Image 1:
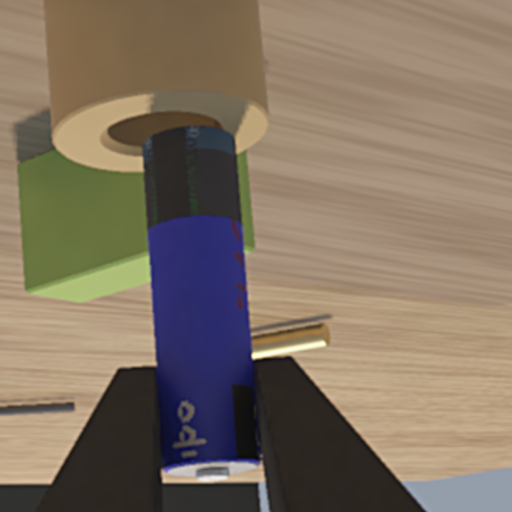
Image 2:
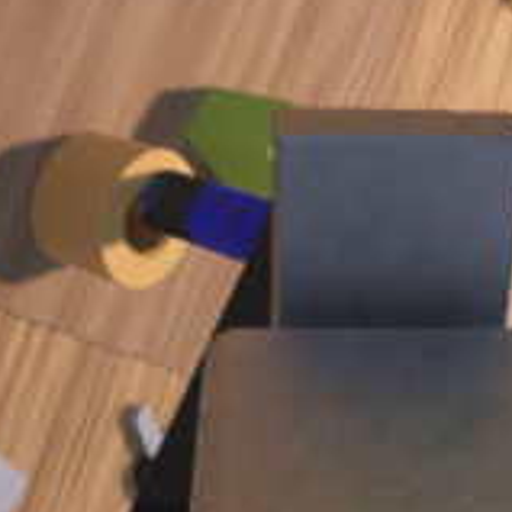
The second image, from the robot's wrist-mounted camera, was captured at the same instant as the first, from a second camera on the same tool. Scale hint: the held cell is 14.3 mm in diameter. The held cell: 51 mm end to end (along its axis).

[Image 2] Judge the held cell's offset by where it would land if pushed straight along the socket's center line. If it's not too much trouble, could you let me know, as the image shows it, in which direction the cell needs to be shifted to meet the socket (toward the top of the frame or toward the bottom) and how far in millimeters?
Toward the bottom of the frame, 5.1 mm

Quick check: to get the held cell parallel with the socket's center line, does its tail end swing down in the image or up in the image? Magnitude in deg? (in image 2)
1 degree up
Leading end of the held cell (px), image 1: (188, 142)
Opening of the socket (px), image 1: (161, 135)
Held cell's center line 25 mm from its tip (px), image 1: (200, 302)
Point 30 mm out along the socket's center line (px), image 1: (177, 331)
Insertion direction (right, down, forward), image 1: [-0.08, -0.98, 0.16]
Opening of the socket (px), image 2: (151, 220)
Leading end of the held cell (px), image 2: (161, 199)
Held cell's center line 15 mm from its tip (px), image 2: (212, 216)
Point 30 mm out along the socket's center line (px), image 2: (259, 255)
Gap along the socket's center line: 0.3 mm
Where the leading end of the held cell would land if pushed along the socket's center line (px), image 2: (160, 199)
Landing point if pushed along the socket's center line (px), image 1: (188, 140)
